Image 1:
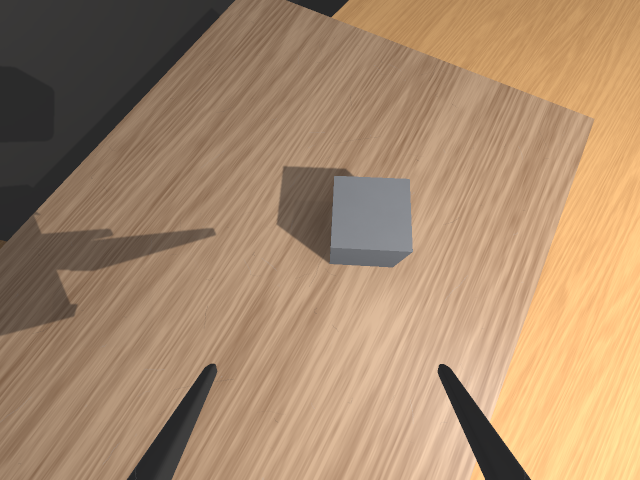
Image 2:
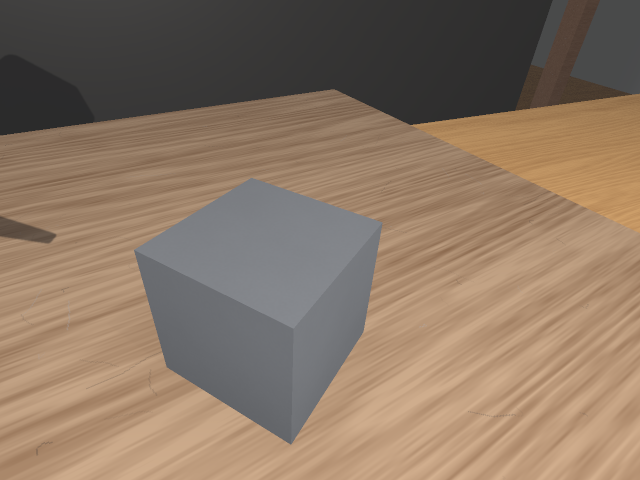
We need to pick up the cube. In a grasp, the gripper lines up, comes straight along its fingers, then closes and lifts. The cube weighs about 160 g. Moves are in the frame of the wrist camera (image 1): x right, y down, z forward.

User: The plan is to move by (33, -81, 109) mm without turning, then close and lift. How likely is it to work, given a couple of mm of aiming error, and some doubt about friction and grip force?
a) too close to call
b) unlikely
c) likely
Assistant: b

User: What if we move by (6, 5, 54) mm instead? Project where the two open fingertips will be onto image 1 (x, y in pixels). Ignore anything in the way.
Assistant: (269, 326) and (402, 326)

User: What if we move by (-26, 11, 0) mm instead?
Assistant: (133, 403) and (353, 404)
